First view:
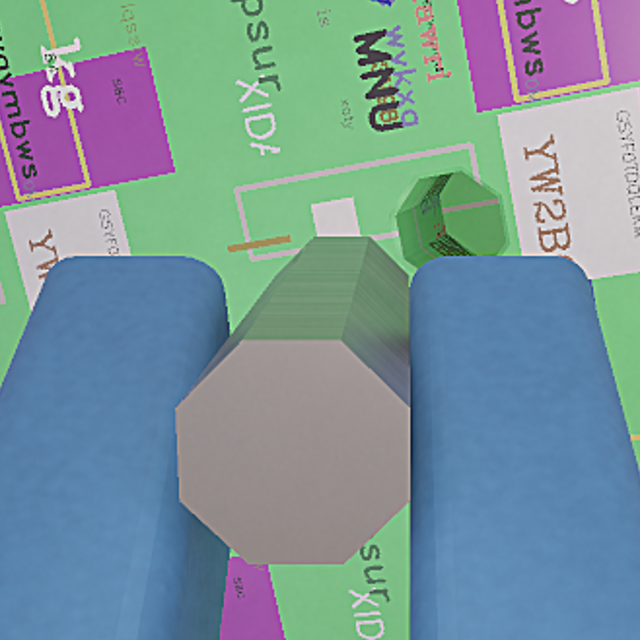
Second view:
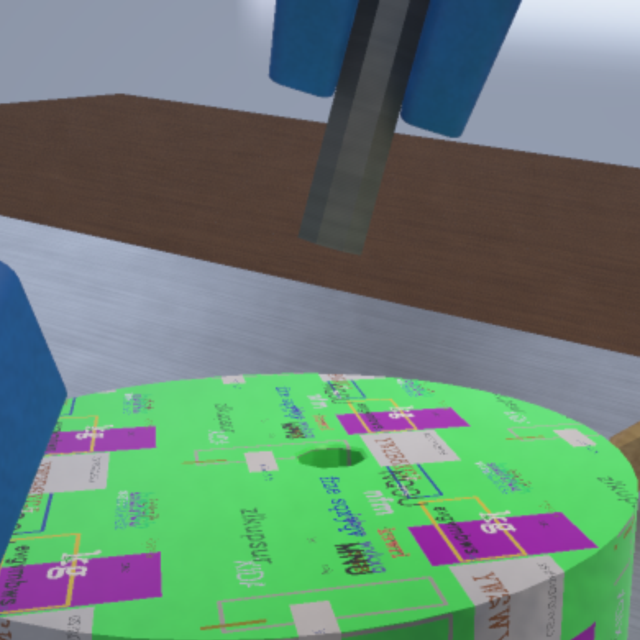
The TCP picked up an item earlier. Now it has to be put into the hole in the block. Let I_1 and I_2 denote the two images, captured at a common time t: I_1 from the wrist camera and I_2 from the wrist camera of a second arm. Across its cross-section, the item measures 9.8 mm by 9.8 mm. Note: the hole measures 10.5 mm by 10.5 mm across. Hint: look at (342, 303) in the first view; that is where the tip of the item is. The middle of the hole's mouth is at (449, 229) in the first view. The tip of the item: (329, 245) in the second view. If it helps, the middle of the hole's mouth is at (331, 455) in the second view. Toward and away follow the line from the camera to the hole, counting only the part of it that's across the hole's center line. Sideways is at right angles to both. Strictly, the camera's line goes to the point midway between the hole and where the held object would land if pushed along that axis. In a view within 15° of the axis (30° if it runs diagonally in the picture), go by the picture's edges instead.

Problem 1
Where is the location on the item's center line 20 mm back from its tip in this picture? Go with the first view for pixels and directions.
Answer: (326, 352)
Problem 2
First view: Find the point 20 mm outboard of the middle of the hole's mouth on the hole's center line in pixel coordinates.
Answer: (392, 262)
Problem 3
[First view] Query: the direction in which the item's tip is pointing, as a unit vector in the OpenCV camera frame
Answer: [0.00, -0.25, 0.97]
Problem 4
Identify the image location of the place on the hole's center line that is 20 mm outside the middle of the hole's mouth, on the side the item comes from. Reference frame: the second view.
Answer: (329, 335)
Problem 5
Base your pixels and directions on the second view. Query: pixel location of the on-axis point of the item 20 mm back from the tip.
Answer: (364, 115)
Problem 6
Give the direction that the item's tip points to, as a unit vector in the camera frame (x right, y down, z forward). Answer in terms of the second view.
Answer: [-0.28, 0.94, 0.18]
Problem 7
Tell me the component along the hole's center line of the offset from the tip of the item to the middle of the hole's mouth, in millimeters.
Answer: 34
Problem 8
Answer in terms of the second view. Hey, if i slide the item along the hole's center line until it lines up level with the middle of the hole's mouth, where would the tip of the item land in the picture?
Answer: (332, 457)
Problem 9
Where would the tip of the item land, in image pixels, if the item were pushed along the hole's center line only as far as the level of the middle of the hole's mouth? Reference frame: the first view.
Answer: (450, 237)
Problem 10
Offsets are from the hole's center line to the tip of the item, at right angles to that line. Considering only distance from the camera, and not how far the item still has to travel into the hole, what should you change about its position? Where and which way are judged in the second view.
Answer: Move it farther from the camera
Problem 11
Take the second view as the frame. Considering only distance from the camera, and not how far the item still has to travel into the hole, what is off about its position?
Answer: It is too close to the camera
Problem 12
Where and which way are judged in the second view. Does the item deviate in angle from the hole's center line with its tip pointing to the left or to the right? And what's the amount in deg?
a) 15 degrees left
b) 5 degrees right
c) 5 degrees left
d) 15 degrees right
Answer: a
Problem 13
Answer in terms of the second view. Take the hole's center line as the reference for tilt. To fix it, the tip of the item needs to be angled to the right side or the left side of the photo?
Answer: It needs to be angled to the right side.
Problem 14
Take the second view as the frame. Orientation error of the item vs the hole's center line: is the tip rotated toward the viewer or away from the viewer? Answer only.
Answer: toward
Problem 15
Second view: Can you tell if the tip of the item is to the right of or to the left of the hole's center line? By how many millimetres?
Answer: 0 mm
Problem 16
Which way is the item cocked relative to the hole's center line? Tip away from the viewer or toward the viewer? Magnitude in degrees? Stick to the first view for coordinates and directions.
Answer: 14 degrees away
